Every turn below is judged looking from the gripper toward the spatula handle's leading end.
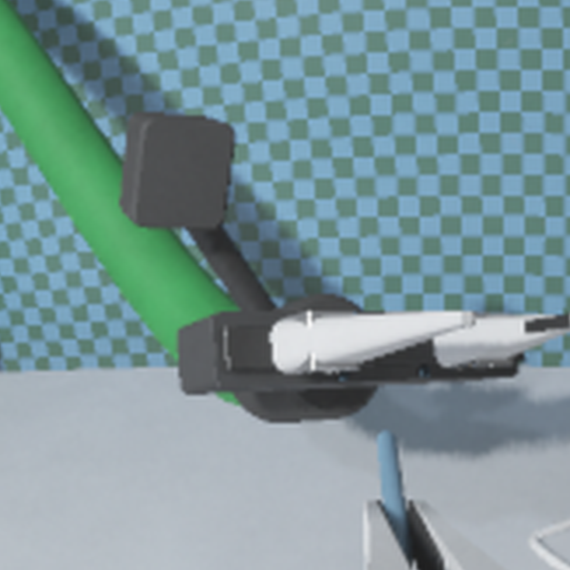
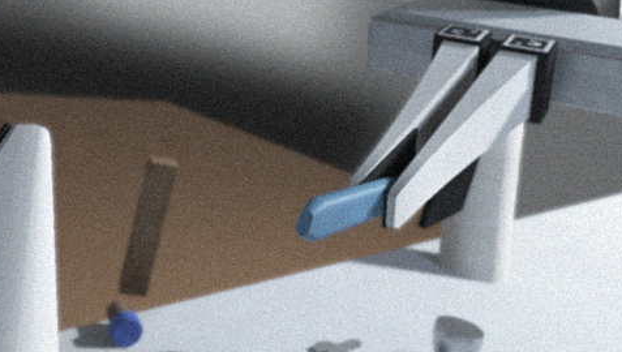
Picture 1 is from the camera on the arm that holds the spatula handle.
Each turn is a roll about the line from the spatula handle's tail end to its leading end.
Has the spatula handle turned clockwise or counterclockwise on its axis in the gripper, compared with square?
Counterclockwise

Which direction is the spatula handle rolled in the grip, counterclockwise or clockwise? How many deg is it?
Counterclockwise, 9 deg

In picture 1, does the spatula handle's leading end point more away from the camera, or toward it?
Away
